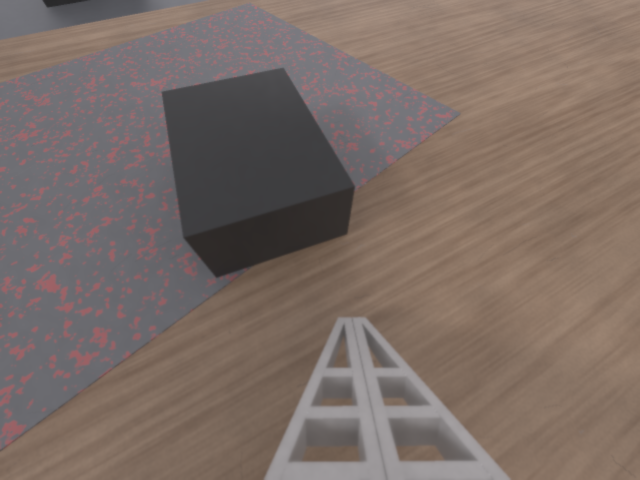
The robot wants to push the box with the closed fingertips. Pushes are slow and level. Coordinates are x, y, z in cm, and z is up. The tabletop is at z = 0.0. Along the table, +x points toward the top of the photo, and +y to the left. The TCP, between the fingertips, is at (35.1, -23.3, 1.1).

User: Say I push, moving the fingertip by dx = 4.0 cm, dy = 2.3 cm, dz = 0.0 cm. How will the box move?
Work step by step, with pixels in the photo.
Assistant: The push goes from (351, 323) to (286, 218).
In the photo, it goes mostly up.
The center of mass is at (253, 162). Projected to the push's height, it's at (255, 168).
The push's line passes through the center of mass.
Pushing up, through the center of mass, slides it with almost no turn.
Answer: It slides along with almost no turn.

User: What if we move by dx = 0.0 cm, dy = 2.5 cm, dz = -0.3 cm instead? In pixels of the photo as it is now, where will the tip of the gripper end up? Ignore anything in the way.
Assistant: (271, 325)

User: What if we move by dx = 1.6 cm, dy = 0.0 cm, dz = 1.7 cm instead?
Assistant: (354, 250)

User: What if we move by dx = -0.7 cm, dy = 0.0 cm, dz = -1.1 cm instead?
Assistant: (349, 352)
